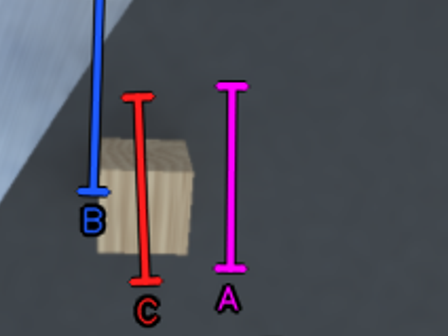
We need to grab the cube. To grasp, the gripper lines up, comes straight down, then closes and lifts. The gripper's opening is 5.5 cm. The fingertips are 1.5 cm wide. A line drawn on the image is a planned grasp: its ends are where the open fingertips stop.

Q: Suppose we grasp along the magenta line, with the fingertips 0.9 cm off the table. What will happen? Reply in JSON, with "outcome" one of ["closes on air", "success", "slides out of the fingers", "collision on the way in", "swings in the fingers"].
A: {"outcome": "closes on air"}
